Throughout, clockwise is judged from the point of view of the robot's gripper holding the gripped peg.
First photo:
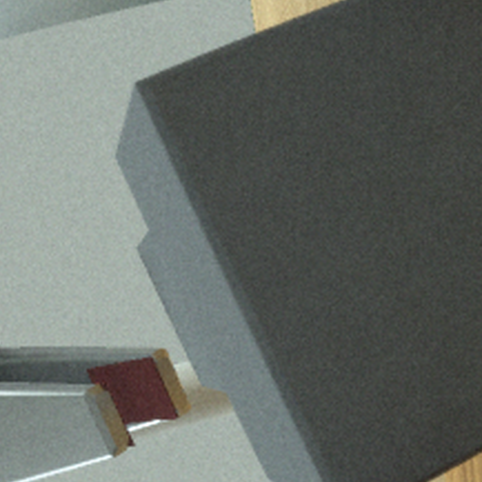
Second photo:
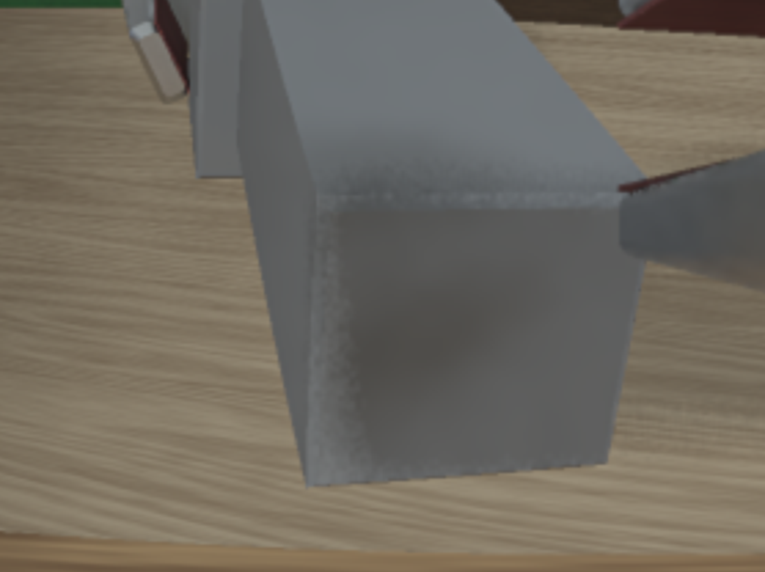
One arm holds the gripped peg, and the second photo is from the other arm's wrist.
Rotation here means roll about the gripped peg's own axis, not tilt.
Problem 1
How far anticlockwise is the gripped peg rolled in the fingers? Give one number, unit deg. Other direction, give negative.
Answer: 26
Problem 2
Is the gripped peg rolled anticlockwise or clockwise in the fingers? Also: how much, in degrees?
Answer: anticlockwise, 26°
